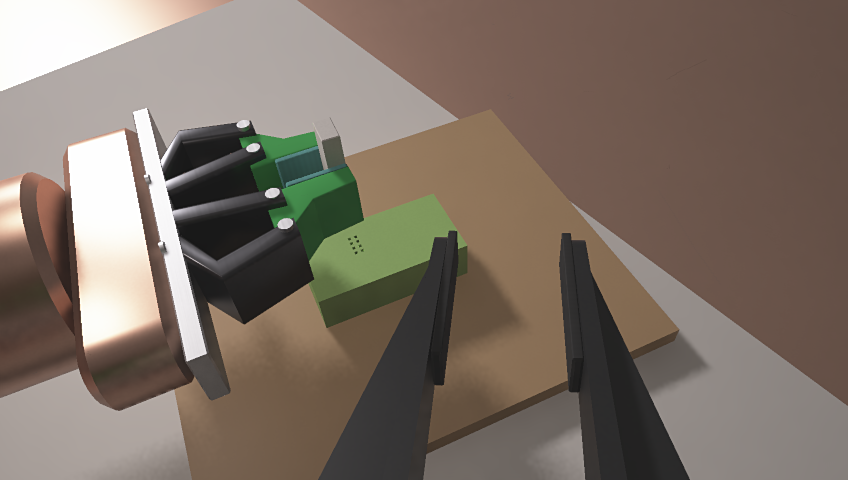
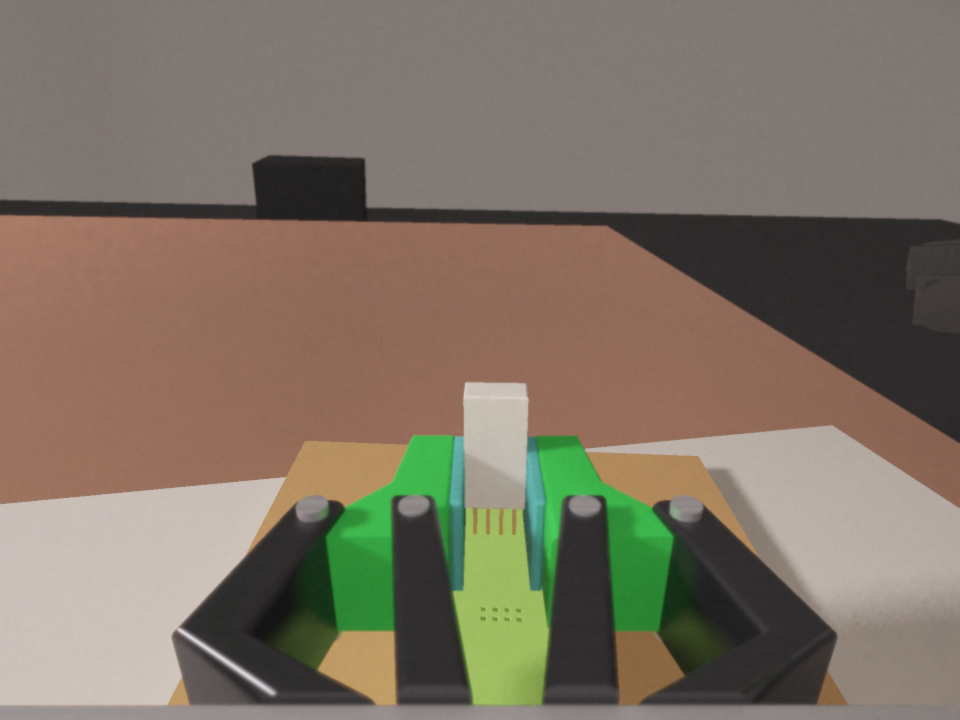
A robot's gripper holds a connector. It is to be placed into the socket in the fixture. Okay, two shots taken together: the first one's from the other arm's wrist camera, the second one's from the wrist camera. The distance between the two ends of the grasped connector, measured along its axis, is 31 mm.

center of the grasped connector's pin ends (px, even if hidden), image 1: [341, 198]
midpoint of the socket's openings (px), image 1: [356, 244]
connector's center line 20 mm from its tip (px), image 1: [331, 154]
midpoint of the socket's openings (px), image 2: [501, 613]
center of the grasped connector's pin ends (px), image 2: [494, 529]
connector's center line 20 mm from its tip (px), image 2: [495, 441]
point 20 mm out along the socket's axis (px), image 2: [507, 538]
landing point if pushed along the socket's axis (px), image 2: [488, 617]
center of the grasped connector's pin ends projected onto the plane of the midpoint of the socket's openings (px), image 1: [350, 240]
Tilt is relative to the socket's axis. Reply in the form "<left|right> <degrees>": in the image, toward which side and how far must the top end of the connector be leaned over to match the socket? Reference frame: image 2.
right 2
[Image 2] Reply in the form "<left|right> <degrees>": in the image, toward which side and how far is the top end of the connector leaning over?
left 2
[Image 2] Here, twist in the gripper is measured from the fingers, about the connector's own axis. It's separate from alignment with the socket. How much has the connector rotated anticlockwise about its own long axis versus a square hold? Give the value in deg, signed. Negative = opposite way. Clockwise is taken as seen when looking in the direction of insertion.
-2
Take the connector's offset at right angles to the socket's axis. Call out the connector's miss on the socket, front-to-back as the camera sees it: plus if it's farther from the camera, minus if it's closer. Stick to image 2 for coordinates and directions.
-1.4 mm
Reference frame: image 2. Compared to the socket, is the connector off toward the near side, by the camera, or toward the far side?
Toward the near side, 1.4 mm.
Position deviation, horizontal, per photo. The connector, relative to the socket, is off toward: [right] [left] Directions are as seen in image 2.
Left
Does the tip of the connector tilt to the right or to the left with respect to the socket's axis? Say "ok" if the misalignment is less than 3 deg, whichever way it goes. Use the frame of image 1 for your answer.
ok
